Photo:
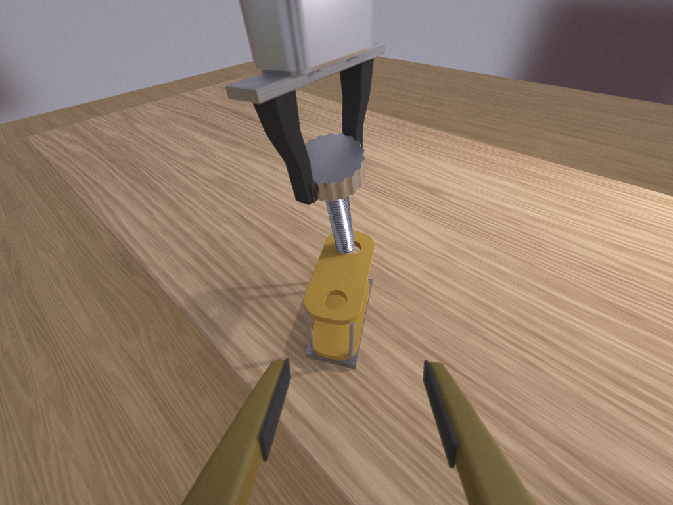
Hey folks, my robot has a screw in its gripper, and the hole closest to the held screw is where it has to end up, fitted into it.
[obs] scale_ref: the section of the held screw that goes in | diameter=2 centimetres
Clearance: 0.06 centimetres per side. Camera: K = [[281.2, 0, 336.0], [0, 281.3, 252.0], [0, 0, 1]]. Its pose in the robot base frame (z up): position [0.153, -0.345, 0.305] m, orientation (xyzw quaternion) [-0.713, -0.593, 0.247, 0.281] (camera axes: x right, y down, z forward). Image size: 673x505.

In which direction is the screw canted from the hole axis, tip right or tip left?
Right
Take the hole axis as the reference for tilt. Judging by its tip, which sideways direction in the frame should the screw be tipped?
Left
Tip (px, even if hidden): (345, 246)
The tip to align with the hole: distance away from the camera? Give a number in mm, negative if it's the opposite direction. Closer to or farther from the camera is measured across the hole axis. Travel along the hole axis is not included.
1.9
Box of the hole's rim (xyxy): [341, 240, 361, 254]
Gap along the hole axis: 2.7 mm
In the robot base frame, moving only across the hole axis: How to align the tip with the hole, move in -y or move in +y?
+y
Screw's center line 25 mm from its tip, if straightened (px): (345, 228)
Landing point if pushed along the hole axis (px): (345, 248)
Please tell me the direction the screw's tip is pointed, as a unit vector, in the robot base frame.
[-0.24, 0.14, -0.96]
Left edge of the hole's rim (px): (341, 246)
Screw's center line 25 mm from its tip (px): (343, 234)
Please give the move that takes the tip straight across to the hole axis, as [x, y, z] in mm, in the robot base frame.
[-0.6, 6.5, 0.0]
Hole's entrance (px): (351, 247)
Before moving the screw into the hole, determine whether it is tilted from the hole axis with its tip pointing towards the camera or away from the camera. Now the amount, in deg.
16 deg away
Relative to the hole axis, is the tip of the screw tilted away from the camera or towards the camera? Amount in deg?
16 deg away
